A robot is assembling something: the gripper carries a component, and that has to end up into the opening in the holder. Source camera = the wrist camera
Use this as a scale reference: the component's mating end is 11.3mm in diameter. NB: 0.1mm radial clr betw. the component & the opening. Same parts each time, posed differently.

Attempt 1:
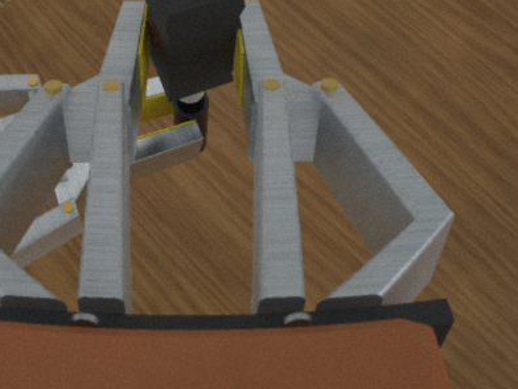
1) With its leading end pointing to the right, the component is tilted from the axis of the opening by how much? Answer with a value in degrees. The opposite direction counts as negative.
-1
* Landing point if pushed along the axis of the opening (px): [189, 104]
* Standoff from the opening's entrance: 11.7 mm

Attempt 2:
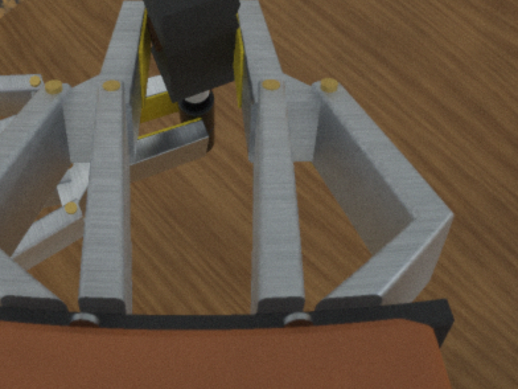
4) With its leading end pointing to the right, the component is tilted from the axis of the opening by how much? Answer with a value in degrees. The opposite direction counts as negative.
0
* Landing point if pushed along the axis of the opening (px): [195, 98]
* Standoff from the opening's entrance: 6.7 mm

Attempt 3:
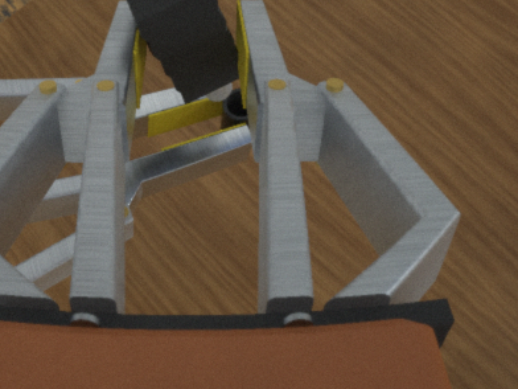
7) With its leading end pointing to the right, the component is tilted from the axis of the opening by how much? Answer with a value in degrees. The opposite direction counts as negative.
15
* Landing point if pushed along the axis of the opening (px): [216, 104]
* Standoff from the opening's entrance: 13.2 mm

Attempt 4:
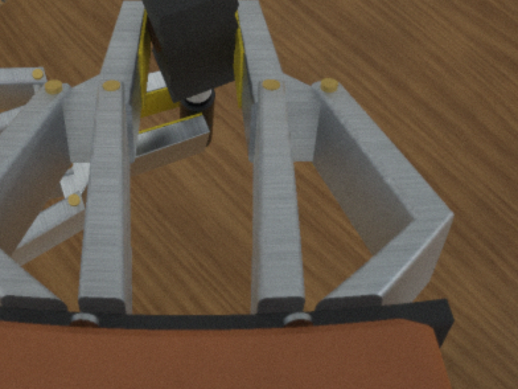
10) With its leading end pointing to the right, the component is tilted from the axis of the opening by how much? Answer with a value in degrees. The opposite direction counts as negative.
3
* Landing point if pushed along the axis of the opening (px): [196, 100]
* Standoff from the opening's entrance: 9.1 mm

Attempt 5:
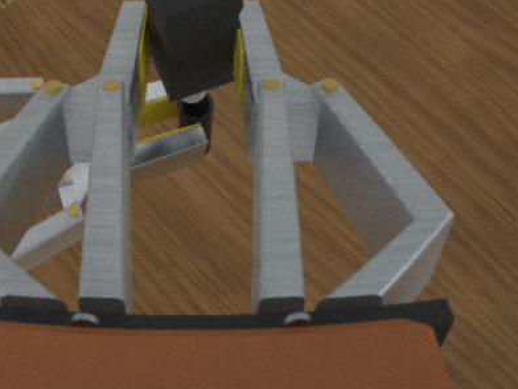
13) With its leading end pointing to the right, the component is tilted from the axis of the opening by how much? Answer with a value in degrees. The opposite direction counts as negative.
0
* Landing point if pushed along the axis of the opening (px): [191, 104]
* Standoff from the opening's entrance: 12.1 mm

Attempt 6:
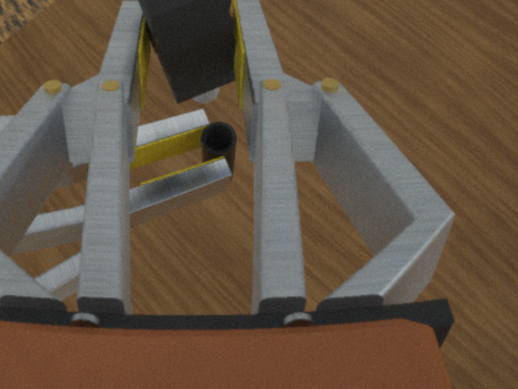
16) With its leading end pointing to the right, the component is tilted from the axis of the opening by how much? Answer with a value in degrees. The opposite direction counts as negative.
6
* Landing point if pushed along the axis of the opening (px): [205, 116]
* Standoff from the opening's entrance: 23.0 mm
